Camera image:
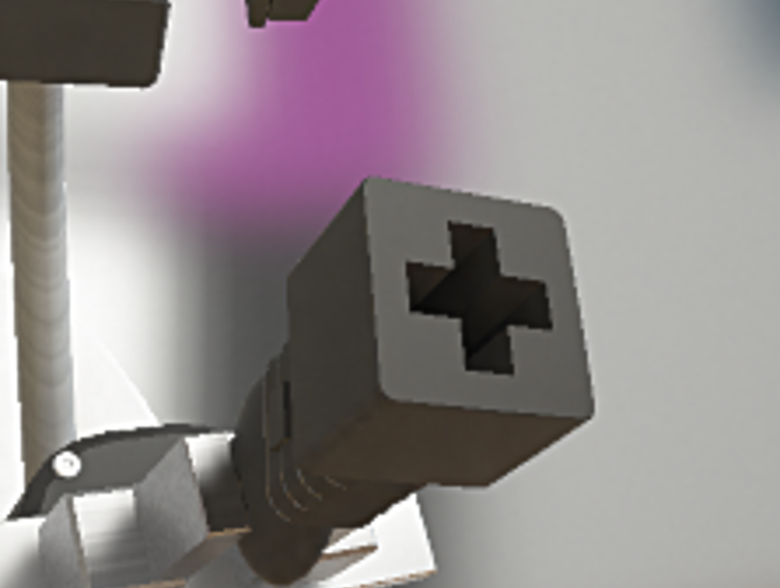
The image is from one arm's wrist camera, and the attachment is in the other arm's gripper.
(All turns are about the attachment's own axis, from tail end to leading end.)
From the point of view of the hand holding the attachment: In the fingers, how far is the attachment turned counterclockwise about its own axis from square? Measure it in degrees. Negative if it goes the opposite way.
14
